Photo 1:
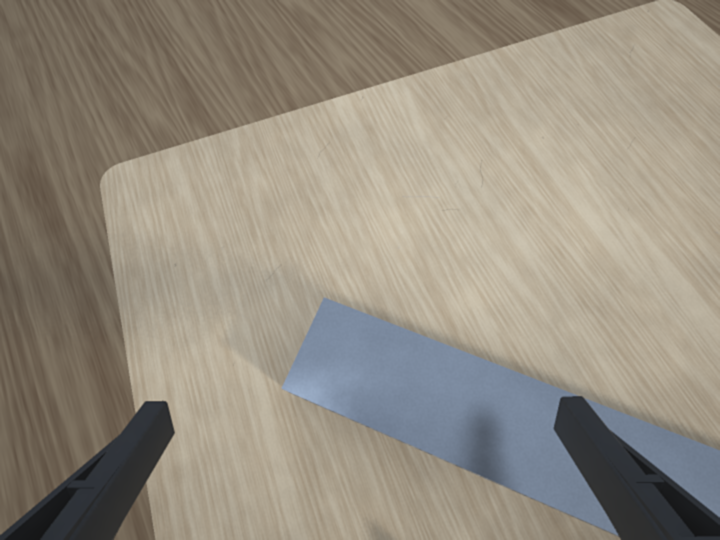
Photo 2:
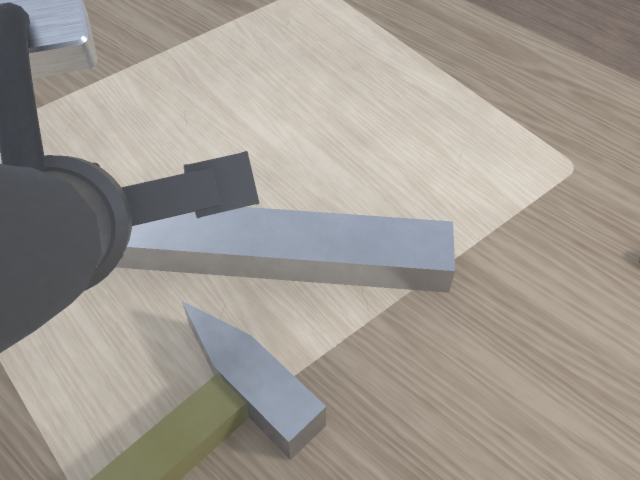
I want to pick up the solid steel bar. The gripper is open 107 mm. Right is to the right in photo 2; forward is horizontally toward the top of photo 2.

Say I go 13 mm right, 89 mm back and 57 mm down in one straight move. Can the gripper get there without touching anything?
No.
